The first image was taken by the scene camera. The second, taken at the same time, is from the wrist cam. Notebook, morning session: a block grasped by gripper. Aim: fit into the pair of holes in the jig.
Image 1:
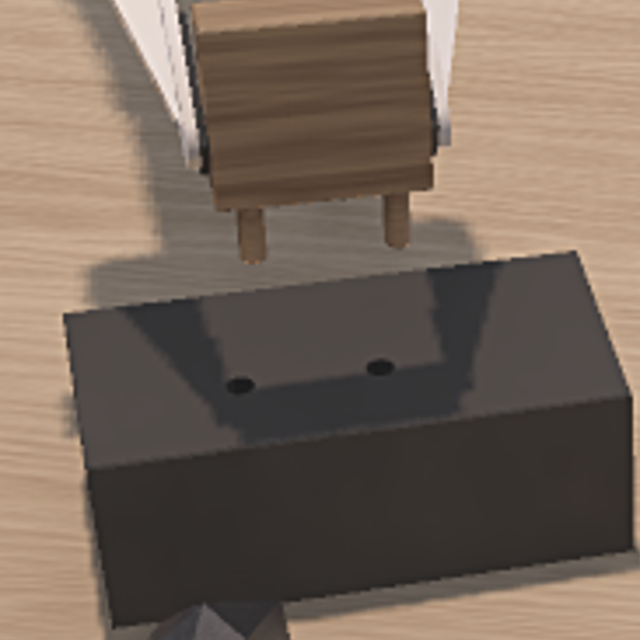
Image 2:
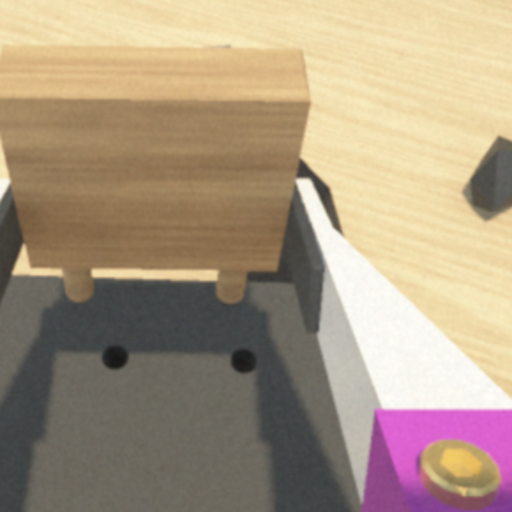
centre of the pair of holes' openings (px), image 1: (310, 376)
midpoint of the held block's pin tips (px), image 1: (326, 250)
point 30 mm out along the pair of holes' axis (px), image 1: (297, 251)
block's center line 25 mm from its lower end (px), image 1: (318, 141)
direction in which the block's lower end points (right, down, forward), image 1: [-0.08, 0.74, 0.67]
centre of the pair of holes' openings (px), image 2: (179, 359)
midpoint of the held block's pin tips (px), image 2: (155, 292)
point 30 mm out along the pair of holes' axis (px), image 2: (185, 287)
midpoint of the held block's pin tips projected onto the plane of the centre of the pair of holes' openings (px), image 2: (153, 361)
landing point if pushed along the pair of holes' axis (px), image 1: (338, 371)
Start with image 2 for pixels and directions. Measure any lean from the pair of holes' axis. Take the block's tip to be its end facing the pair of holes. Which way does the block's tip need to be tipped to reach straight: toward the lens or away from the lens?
Away from the lens, by 2°.
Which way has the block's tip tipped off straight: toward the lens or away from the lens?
Toward the lens, by 2°.
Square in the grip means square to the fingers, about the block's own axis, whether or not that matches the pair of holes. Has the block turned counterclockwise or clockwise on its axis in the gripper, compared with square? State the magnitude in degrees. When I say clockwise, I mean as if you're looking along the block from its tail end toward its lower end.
0°
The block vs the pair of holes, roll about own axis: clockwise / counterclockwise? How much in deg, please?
1° counterclockwise
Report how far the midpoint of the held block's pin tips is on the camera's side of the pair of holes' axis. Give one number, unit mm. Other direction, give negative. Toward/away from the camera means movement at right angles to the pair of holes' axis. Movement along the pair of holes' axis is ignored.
1
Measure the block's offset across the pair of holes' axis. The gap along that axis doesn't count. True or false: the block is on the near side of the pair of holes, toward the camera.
True
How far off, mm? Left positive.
6 mm
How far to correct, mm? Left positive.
-6 mm
